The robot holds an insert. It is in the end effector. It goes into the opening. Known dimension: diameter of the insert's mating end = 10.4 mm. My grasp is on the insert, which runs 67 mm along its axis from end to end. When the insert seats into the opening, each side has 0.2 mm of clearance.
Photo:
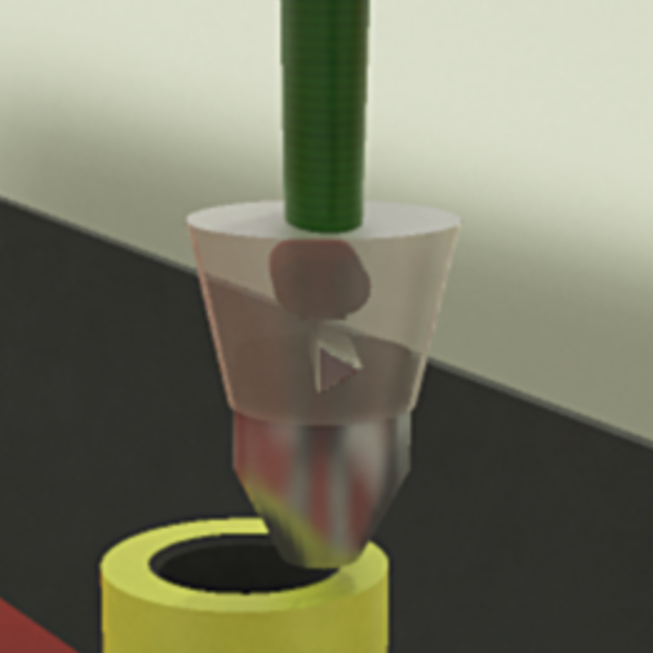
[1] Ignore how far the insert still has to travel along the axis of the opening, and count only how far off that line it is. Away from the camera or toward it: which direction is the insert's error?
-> Toward the camera.
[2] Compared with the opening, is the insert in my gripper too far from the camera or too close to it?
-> It's too close to the camera.
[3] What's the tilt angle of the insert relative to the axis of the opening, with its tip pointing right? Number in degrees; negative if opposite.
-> -0.2
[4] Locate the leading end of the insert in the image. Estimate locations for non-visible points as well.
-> (320, 554)
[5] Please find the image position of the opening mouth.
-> (244, 561)
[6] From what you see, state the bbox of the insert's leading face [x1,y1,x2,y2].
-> [280, 541, 361, 568]
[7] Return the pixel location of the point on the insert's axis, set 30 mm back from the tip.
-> (324, 49)
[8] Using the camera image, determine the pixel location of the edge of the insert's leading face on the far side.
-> (320, 541)
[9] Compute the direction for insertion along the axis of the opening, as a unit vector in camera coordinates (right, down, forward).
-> [0.01, 0.97, 0.23]
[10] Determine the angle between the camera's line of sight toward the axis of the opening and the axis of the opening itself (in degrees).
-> 71.3°
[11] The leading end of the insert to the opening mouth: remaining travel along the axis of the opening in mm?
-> 1.2 mm
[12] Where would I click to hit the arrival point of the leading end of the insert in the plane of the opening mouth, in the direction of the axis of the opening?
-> (320, 573)
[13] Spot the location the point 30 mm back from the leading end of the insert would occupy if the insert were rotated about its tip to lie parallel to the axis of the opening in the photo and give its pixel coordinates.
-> (322, 49)
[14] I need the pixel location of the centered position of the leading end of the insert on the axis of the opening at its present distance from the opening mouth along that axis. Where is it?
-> (244, 543)
